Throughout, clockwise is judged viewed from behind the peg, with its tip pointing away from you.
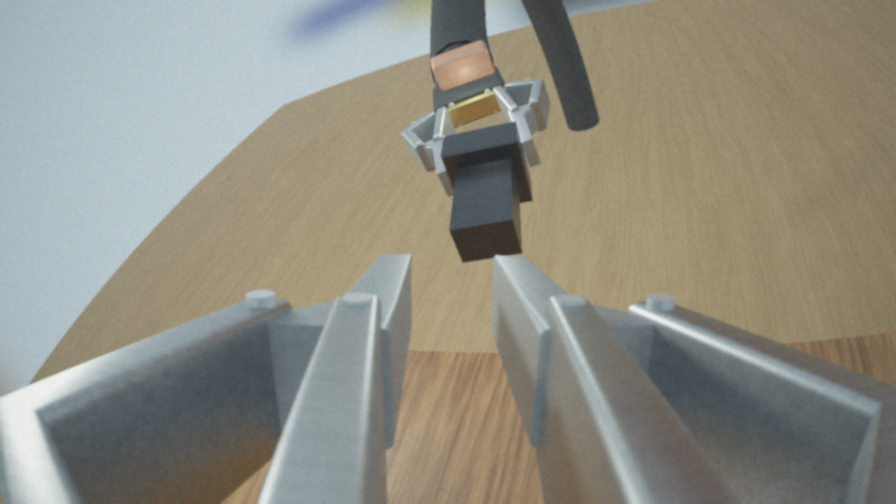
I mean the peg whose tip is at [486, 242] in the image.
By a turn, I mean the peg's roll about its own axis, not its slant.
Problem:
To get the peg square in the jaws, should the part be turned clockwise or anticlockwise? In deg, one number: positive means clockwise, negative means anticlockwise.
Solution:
4
